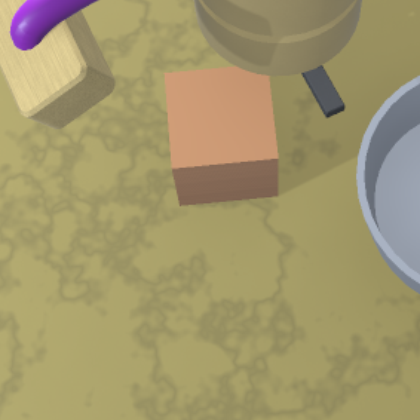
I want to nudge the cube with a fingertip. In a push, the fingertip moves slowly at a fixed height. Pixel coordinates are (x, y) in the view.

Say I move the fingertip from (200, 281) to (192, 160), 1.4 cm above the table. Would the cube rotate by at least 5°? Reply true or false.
true
